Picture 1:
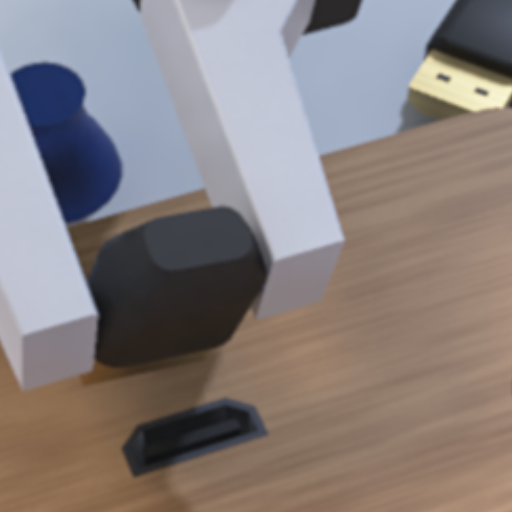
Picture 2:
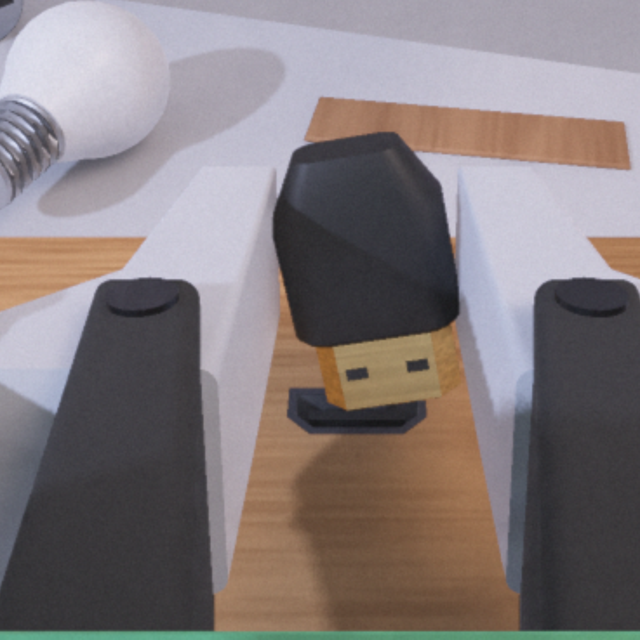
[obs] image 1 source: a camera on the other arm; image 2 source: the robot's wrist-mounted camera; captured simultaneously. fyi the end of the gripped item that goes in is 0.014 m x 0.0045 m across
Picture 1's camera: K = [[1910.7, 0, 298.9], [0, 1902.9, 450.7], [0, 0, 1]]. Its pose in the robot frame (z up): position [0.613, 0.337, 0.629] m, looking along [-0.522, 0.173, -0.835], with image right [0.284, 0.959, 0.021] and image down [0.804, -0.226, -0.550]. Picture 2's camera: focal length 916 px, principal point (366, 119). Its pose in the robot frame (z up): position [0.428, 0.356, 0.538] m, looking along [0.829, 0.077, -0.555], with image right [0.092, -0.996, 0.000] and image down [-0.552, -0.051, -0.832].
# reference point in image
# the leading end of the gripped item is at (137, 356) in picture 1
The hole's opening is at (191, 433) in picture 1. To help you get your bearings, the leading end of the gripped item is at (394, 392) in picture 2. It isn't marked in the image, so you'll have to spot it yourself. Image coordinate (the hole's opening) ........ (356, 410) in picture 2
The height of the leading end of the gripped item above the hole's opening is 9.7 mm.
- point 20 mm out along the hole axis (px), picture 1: (186, 325)
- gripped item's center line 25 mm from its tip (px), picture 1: (191, 250)
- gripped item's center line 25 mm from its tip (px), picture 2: (350, 172)
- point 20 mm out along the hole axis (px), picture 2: (355, 283)
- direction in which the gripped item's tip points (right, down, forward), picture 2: [0.18, 0.94, 0.30]
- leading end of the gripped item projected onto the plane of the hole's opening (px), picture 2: (393, 451)
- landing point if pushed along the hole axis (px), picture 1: (141, 406)

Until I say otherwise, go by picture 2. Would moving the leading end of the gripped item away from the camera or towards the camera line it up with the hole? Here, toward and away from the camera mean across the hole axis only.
away

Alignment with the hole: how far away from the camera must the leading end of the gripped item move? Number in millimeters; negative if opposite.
5.4

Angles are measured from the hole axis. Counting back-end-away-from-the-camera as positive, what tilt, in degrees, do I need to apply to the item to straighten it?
-16 degrees

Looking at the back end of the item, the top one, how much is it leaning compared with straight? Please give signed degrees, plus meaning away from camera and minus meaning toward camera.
+16°

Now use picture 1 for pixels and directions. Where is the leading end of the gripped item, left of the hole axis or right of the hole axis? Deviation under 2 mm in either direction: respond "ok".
left
